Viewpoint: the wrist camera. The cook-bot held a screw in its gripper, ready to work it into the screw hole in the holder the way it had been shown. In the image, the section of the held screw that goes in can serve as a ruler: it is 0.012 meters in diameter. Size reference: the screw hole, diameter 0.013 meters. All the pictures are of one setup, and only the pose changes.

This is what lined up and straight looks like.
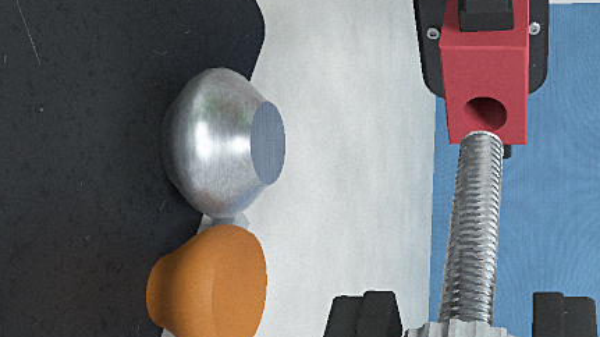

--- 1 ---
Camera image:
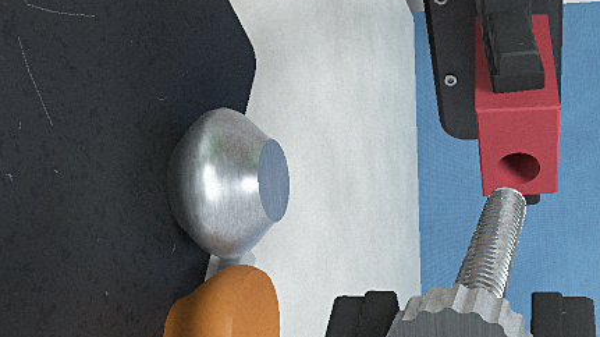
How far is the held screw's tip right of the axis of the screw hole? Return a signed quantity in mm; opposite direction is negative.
-4.0
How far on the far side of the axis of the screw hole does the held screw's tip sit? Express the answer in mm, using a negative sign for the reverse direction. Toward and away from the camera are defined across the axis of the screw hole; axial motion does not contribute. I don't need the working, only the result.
+2.8
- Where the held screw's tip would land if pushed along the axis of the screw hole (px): (505, 176)

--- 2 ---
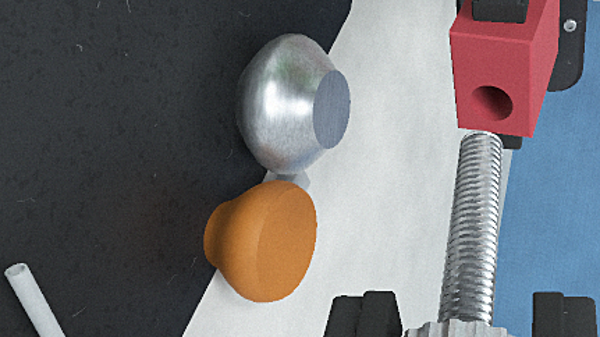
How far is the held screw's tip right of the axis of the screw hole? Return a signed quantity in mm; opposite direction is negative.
+1.7
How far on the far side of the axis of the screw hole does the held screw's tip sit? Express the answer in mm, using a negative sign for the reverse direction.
-1.1
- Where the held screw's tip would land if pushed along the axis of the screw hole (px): (497, 102)

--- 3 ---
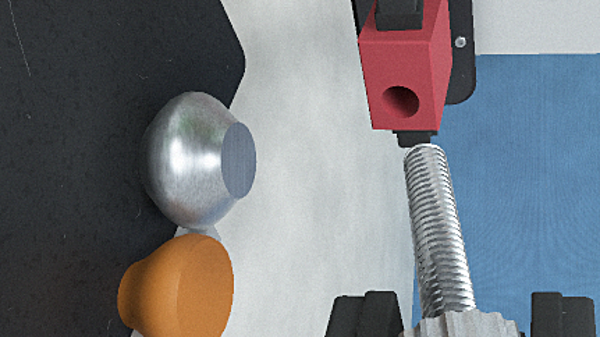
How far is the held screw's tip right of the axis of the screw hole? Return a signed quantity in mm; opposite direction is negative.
+11.2
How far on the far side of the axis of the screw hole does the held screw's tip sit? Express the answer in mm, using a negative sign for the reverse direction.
-15.8
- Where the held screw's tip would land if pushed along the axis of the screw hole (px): (443, 72)

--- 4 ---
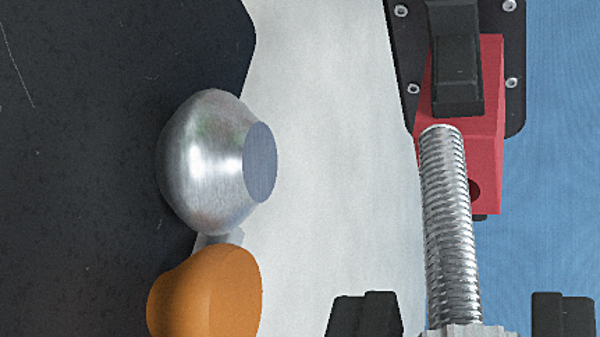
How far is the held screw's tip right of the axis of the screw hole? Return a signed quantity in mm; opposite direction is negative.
-6.9
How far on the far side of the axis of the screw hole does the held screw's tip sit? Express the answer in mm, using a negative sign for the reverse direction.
-25.6
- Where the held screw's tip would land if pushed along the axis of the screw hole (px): (442, 126)

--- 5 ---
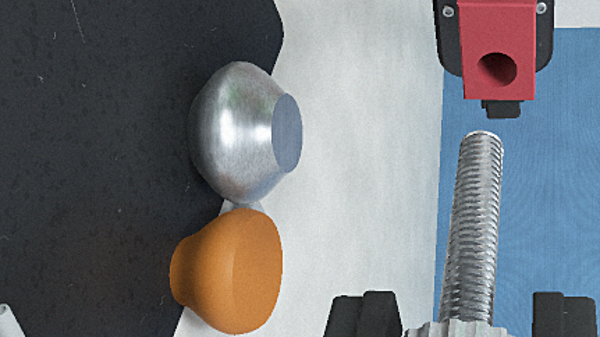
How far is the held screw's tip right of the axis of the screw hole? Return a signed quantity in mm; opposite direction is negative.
-2.0
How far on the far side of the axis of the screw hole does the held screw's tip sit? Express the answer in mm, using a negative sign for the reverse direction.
-0.5
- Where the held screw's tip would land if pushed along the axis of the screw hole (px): (490, 68)

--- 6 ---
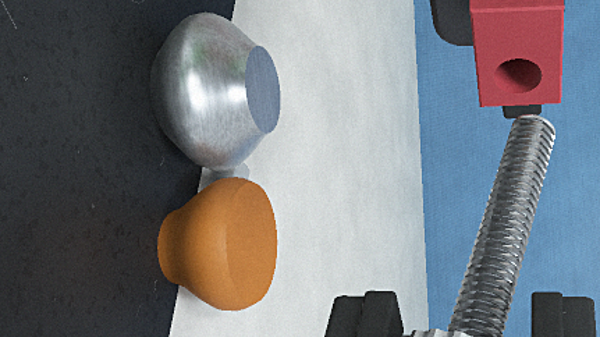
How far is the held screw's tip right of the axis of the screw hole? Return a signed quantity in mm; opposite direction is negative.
+3.4
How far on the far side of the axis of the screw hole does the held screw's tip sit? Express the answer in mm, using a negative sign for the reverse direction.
+4.7
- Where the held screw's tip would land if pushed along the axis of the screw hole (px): (531, 88)

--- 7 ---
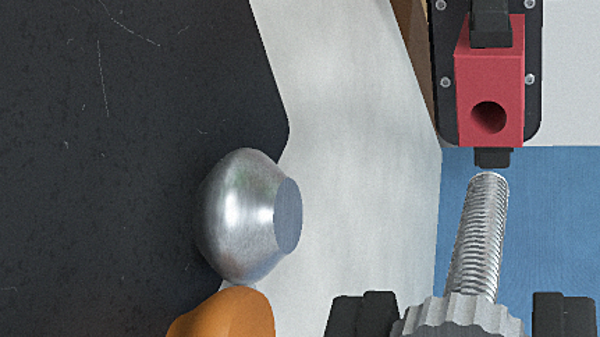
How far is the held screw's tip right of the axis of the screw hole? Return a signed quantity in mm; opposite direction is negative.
+3.0
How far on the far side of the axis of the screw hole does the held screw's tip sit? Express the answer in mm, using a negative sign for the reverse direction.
-2.3
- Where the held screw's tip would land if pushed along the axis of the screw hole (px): (497, 113)
